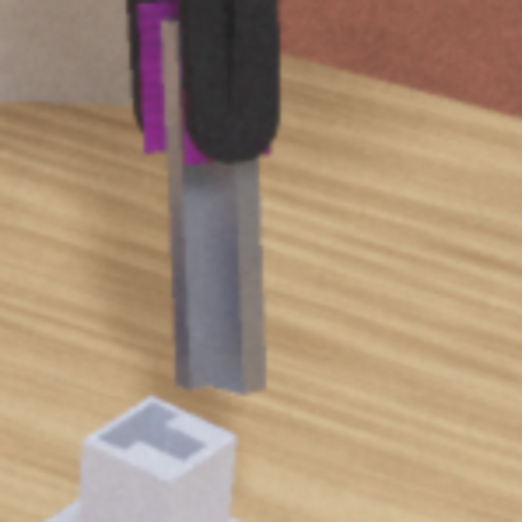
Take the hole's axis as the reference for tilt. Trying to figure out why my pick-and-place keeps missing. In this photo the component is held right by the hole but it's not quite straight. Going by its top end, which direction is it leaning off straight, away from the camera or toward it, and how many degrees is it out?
Away from the camera, 18°
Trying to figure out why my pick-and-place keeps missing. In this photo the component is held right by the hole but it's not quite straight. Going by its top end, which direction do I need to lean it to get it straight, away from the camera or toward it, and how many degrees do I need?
Toward the camera, 18°
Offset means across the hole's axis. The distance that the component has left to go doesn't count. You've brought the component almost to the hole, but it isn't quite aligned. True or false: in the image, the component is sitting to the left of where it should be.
False
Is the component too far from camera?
Yes
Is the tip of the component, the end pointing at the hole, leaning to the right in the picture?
Yes
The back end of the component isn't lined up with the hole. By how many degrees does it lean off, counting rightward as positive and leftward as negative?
-7°
